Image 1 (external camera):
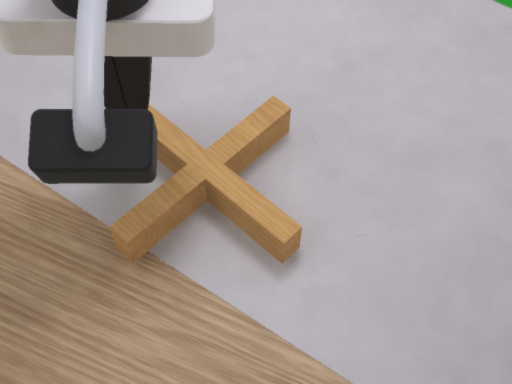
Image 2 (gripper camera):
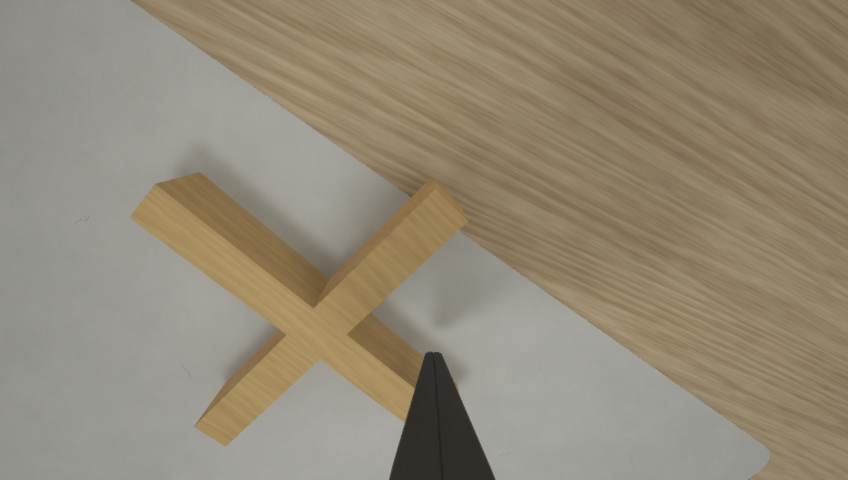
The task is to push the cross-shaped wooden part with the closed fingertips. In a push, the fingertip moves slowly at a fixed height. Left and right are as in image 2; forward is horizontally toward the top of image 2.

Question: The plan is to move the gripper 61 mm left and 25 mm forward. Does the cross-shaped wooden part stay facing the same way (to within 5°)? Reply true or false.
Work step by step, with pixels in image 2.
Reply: The push goes from [433, 355] to [301, 310].
In image 2, it goes mostly left.
The center of mass is at [324, 317].
The push's line passes through the center of mass.
Pushing left, through the center of mass, slides it with almost no turn.
Answer: true
